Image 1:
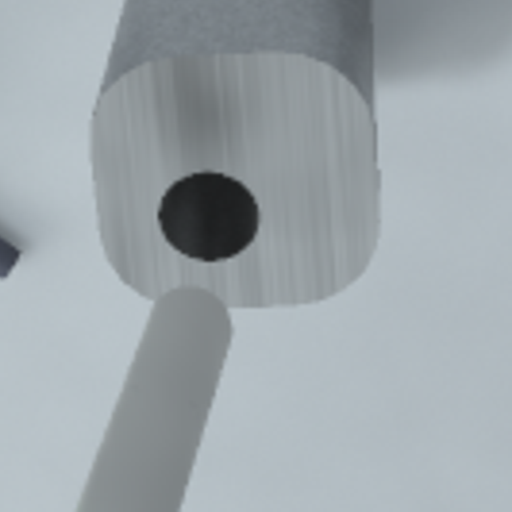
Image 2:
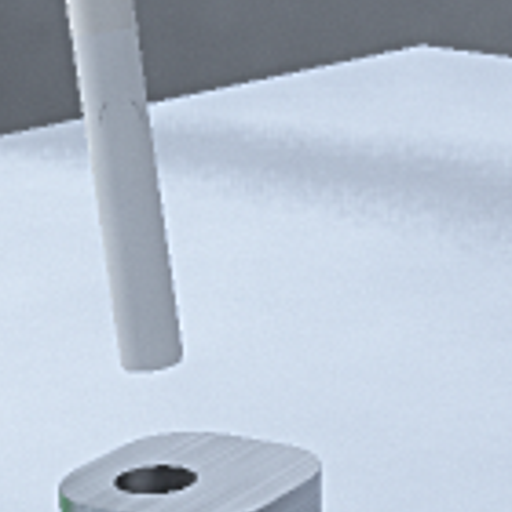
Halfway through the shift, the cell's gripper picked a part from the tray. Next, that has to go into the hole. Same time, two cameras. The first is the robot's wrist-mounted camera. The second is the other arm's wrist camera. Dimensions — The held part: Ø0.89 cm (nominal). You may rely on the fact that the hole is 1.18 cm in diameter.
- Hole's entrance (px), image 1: [208, 216]
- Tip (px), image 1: [193, 319]
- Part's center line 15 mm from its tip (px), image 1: [156, 427]
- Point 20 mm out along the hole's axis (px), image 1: [192, 338]
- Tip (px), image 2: [152, 365]
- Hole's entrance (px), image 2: [155, 479]
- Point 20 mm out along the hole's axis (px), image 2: [153, 347]
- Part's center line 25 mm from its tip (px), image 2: [128, 195]
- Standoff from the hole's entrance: 17 mm
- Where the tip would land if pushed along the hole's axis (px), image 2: [155, 479]
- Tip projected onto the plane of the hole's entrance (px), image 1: [207, 216]

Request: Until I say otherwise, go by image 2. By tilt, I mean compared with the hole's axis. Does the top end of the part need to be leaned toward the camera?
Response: Yes

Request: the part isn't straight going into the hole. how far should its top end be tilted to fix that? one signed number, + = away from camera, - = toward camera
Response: -5°

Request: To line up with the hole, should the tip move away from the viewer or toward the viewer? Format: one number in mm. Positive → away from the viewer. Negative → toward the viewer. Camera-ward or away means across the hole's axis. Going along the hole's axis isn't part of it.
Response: 0

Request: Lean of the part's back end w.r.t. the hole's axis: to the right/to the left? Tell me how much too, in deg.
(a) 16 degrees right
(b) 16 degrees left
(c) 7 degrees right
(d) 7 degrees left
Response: d

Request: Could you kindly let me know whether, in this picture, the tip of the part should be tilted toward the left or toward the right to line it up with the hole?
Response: The tip should be tilted toward the left.
